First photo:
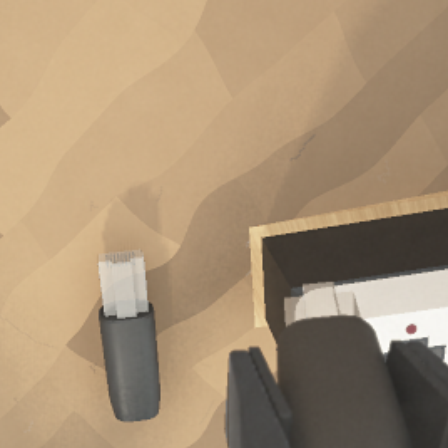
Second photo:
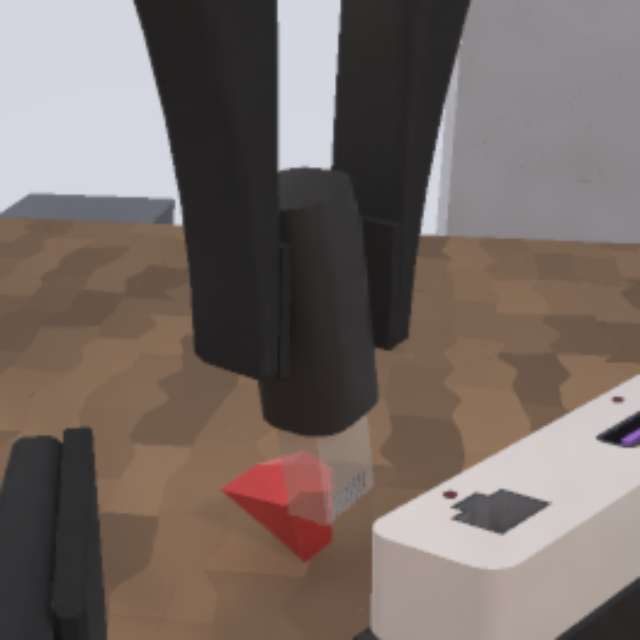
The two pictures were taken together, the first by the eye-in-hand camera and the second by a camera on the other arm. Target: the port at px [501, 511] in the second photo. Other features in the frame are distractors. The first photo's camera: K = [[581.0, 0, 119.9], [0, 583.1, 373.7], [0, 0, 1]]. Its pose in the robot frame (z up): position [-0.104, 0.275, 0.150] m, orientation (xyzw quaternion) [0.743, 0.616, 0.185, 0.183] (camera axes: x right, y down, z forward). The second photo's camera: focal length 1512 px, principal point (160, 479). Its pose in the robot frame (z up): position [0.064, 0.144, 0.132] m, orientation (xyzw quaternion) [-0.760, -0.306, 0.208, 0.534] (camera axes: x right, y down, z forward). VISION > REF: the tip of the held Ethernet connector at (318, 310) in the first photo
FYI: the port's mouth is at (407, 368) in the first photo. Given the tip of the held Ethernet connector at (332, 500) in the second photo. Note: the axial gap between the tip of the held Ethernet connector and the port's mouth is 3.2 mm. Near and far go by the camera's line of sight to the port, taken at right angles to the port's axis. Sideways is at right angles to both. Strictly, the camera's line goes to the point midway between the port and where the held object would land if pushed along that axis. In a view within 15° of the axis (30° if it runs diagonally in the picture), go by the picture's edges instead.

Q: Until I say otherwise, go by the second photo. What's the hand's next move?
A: Swing the held Ethernet connector's tail end 5° right and 9° farther from the camera, pivoting on its tip. Roll it 2° clockwise, as seen from its tail end. Move the held Ethernet connector 24 mm right and 5 mm farther from the camera. Then push it straight in.
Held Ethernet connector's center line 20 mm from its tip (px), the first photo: (328, 370)
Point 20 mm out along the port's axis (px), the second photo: (508, 379)
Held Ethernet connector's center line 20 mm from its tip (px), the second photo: (317, 377)
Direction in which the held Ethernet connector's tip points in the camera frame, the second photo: [0.16, 0.84, 0.51]
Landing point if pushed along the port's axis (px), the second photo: (332, 521)
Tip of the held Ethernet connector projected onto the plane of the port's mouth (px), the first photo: (313, 303)

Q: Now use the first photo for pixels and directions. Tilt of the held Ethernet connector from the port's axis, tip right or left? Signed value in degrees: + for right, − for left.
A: 9
